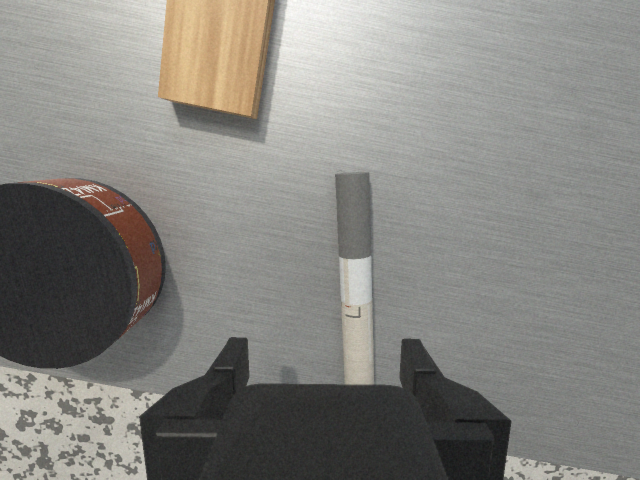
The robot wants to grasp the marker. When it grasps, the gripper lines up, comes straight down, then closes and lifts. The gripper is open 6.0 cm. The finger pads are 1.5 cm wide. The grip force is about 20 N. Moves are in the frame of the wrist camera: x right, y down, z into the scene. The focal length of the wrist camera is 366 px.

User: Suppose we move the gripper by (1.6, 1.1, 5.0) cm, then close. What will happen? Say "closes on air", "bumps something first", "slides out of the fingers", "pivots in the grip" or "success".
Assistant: success

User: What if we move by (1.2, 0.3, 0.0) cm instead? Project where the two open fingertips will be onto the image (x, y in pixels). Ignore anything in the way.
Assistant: (278, 364) and (430, 365)

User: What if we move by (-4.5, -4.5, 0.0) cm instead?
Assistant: (137, 243) and (287, 244)

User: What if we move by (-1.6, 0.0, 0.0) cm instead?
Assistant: (208, 357) and (359, 359)
